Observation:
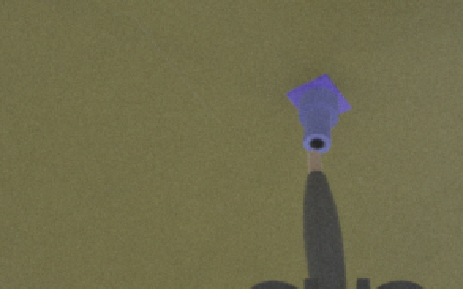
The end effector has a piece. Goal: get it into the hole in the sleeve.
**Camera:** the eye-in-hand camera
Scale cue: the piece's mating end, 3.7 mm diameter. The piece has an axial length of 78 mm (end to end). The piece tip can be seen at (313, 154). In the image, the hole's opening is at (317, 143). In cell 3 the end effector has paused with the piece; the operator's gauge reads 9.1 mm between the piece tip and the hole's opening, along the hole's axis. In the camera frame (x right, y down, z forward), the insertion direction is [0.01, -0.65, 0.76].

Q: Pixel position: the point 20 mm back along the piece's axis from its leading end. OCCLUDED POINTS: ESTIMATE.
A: (318, 201)

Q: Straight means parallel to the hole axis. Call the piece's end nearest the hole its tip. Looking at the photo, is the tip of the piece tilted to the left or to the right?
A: To the left.

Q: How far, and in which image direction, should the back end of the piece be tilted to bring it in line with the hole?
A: 5.4° to the left

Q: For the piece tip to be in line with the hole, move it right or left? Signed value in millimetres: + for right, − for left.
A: 0.8

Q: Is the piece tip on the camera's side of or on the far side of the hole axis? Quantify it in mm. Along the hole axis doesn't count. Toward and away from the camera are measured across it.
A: 4.9 mm to the camera's side

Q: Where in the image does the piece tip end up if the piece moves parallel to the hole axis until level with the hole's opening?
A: (314, 131)

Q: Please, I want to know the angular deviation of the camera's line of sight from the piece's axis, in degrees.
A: 34.4

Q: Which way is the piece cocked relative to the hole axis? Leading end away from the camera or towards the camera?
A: Away

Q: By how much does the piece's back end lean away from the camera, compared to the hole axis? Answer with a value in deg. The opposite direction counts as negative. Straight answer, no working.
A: -11.2

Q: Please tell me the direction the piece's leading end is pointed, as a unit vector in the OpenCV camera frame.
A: [-0.09, -0.50, 0.86]

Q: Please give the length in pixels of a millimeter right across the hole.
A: 3.6

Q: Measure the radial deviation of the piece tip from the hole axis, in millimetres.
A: 5.0
